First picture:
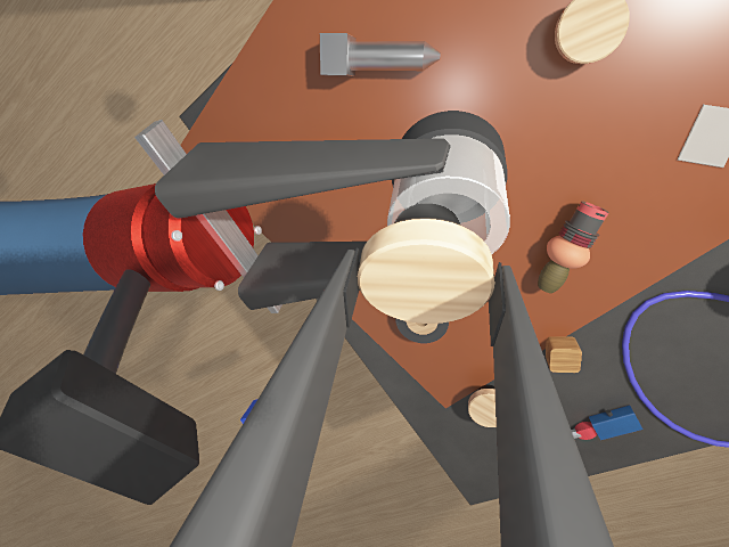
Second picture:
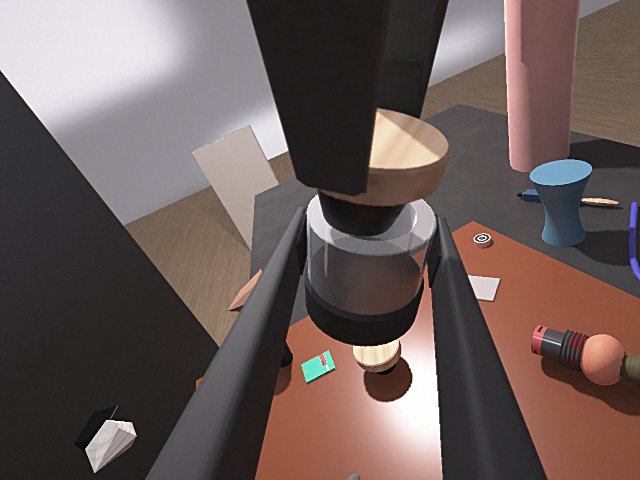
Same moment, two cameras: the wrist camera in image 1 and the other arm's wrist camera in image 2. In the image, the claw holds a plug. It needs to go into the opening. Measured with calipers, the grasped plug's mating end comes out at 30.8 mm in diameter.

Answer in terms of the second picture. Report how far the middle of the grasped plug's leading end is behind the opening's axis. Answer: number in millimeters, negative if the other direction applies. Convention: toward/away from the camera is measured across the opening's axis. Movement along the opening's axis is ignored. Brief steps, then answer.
The second picture: leading end at (358, 214), opening at (370, 212)
The first picture: leading end at (426, 227), opening at (446, 227)
Let g be the gap along the axis, d the offset away from the second picture's camera, and s the offset to the right in the second picture
s ≈ -4.1 mm
In the second picture it looks -1.0 mm out along the axis: 0.83 g + 0.56 d + 0.01 s = -1.0
In the first picture it looks -7.0 mm across the axis (right is positive): 0.98 d + 0.22 s = -7.0
Solving: g = 3.0 mm, d = -6.2 mm
So: -6.2
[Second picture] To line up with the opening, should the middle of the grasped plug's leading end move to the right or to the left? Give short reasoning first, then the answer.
Leading end at (358, 214), opening at (370, 212)
Gap along the axis ≈ 3.0 mm
Pushed straight in, it lands at (357, 221)
Its miss has a component of 12.3 px to the left
Scale that way ≈ 2.99 px/mm
Offset = 12.3 / 2.99 = 4.1 mm
So: Right
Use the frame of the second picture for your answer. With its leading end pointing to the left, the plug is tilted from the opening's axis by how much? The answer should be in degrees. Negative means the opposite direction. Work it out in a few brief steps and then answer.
Leading end at (358, 214)
10 mm back along its center line: (362, 187)
If it were straight, that would be at (360, 187)
The difference has a component of 2.1 px to the right
At about 3.27 px/mm, that's 2.1 / 3.27 = 0.6 mm
Its rear end leans asin(0.6 / 10) = 3° that way, so its leading end points to the left
So: 3
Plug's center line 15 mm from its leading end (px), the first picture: (425, 259)
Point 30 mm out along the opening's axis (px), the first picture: (444, 290)
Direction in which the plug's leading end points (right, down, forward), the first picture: [0.14, -0.77, 0.62]
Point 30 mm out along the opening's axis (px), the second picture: (380, 126)
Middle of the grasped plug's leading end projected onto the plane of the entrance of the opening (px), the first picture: (427, 222)
